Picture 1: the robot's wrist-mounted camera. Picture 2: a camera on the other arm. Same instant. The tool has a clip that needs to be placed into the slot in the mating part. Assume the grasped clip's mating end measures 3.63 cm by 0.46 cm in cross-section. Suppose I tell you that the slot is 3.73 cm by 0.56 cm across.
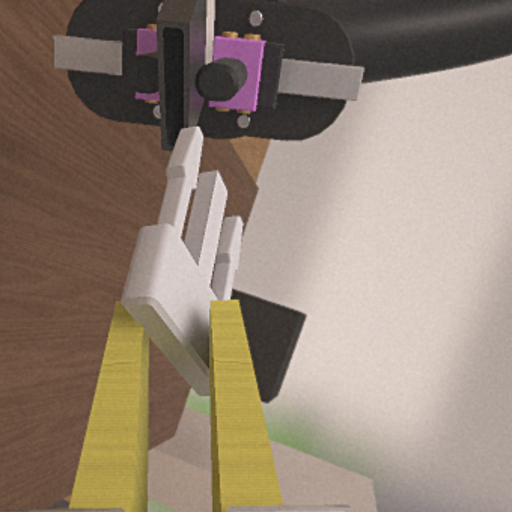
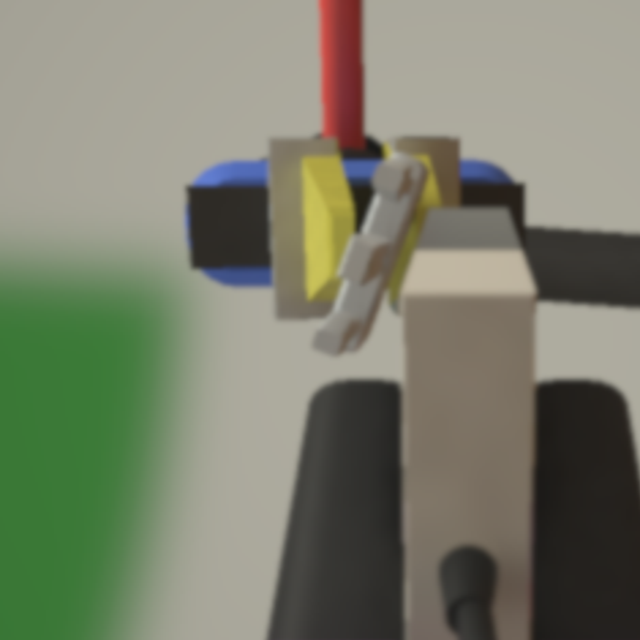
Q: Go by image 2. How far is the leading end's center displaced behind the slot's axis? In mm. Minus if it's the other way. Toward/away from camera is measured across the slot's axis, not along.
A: -1
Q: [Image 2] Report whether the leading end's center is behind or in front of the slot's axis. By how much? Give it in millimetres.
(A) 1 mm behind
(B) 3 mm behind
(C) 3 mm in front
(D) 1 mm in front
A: D
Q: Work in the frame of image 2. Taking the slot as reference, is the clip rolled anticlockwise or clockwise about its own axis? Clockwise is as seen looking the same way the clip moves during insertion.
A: Anticlockwise
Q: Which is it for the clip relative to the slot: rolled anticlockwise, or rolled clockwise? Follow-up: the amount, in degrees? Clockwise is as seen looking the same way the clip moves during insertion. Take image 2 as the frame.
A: Anticlockwise, 21 deg
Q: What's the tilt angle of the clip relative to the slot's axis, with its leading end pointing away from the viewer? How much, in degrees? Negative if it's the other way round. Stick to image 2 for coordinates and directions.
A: -7
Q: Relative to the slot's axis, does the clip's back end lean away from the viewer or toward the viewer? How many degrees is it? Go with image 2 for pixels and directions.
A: Away, 7 deg
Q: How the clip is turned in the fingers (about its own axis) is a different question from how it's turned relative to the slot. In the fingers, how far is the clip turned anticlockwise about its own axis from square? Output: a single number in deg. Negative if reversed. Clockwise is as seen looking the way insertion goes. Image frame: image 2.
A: 22
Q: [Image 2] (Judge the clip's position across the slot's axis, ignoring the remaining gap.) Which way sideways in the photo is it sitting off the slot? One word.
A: left
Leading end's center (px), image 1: (214, 181)
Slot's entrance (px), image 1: (174, 92)
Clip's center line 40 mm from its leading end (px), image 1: (184, 324)
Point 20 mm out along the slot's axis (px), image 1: (160, 135)
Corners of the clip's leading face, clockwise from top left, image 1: (179, 129), (198, 125), (243, 224), (227, 226)
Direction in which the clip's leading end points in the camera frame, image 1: [0.17, -0.88, 0.44]
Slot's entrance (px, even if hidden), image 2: (468, 377)
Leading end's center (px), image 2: (356, 260)
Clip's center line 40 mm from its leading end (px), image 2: (379, 251)
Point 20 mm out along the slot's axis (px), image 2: (468, 337)
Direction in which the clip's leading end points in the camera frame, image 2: [0.00, 0.12, -0.99]
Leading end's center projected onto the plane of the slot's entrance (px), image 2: (314, 323)
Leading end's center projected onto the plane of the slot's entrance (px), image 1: (238, 77)
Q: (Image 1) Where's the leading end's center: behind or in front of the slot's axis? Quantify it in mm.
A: In front, 11 mm
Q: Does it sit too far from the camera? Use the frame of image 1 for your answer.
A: No.
